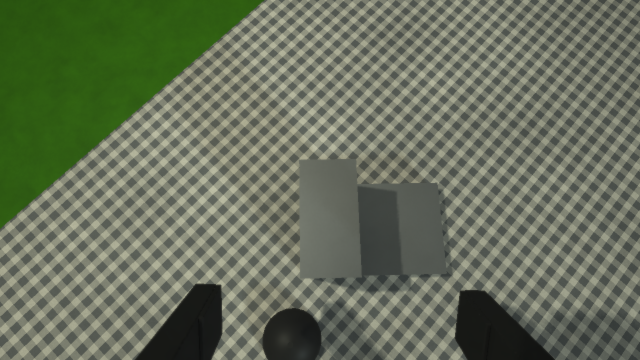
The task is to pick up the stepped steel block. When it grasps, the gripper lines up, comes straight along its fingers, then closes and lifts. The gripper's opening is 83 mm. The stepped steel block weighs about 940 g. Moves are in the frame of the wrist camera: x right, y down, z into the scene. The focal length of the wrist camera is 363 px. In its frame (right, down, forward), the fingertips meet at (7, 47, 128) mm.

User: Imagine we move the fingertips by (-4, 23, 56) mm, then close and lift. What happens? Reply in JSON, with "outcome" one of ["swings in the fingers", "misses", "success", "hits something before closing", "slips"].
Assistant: {"outcome": "misses"}

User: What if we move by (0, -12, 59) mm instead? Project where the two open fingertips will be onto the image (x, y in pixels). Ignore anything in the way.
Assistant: (253, 245) and (413, 249)

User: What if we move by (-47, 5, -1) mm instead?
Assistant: (87, 325) and (324, 330)

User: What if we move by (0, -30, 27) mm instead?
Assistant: (239, 215) and (433, 220)

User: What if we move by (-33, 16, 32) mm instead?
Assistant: (166, 319) and (355, 324)

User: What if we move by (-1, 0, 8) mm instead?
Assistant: (225, 301) and (446, 306)

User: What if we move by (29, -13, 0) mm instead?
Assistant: (303, 271) and (537, 276)

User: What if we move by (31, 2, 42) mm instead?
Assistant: (312, 281) and (488, 285)
